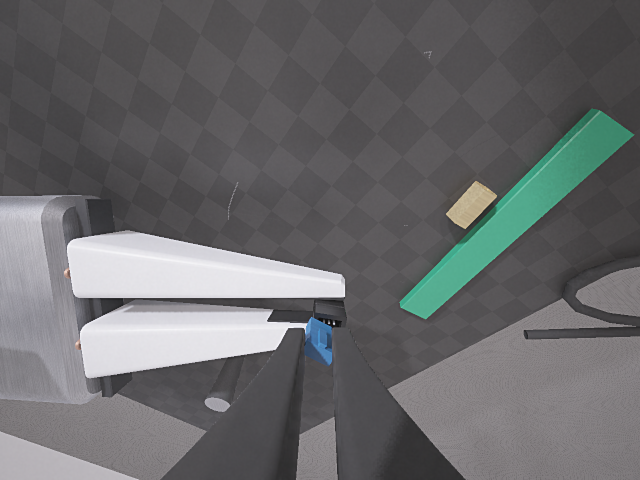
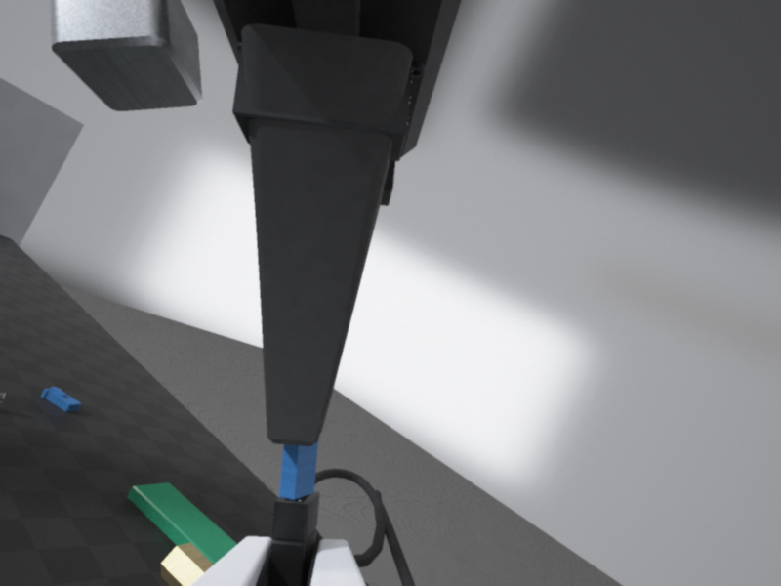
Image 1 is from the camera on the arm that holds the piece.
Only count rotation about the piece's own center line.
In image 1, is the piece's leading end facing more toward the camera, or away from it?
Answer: Away
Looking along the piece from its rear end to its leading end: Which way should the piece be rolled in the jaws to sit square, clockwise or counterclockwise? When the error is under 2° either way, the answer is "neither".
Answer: Counterclockwise
